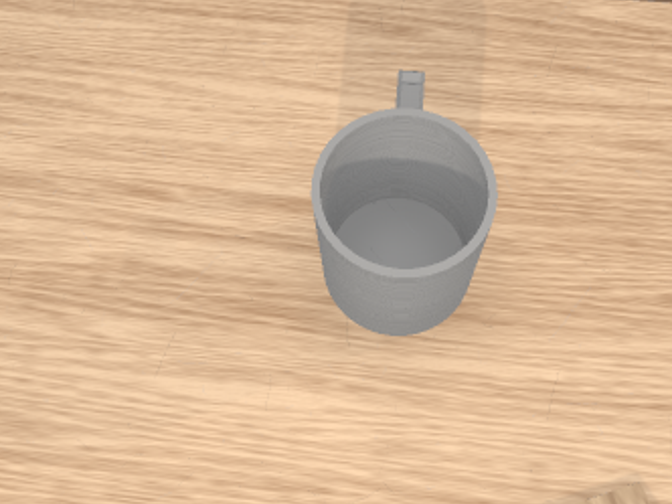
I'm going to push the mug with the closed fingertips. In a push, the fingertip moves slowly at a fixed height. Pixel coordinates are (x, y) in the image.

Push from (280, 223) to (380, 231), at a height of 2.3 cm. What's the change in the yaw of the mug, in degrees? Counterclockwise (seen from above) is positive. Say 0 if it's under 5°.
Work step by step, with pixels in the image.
In the image, it goes mostly right.
The center of mass is at (400, 222). Projected to the push's height, it's at (399, 234).
The push's line passes through the center of mass.
Pushing right, through the center of mass, slides it with almost no turn.
Answer: 0
